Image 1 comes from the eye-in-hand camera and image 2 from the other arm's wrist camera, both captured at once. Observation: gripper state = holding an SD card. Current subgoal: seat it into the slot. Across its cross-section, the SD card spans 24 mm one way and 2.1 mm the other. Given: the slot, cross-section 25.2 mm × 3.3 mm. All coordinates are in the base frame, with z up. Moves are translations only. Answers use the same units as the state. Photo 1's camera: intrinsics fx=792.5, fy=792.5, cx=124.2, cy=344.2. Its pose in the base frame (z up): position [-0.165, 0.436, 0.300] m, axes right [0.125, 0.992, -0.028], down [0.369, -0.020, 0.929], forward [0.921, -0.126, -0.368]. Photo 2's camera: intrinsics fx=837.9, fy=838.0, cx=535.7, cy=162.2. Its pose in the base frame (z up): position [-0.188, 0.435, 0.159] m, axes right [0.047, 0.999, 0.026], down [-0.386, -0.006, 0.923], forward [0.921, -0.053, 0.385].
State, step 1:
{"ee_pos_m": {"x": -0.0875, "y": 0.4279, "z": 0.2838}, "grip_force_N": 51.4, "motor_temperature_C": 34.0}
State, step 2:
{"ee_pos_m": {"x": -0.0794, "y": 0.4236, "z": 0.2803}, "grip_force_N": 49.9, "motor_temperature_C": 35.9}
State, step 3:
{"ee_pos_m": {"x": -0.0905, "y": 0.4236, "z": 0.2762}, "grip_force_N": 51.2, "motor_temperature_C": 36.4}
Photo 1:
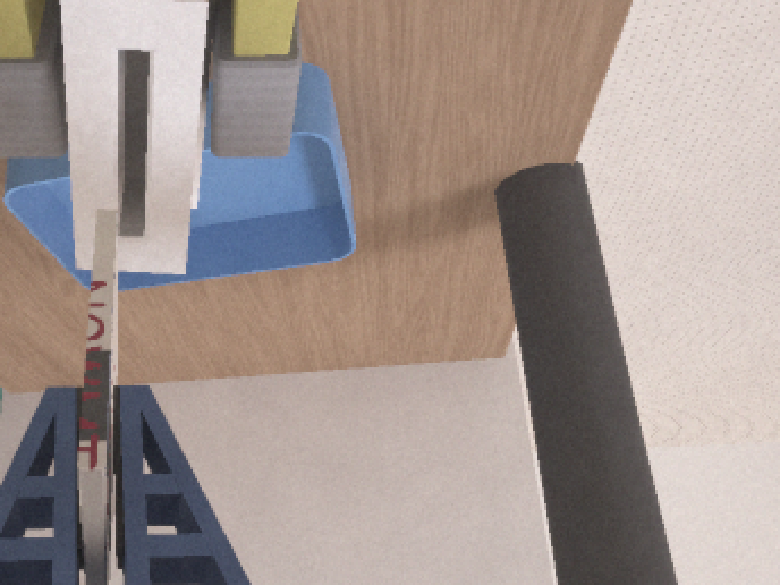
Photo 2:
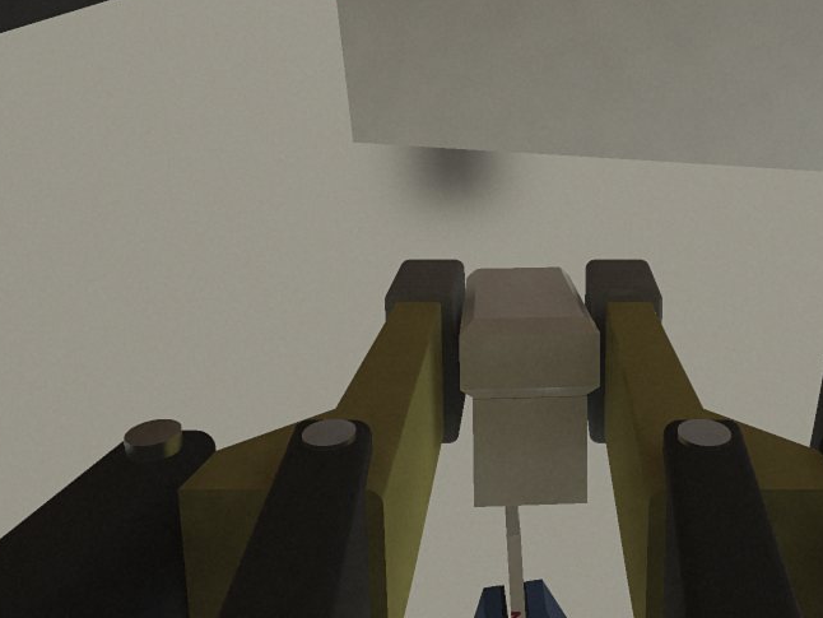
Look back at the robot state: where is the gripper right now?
{"x": -0.0905, "y": 0.4236, "z": 0.2762}

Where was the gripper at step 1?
{"x": -0.0875, "y": 0.4279, "z": 0.2838}

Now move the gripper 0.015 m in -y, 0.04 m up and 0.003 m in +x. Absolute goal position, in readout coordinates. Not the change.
{"x": -0.0875, "y": 0.4086, "z": 0.3162}
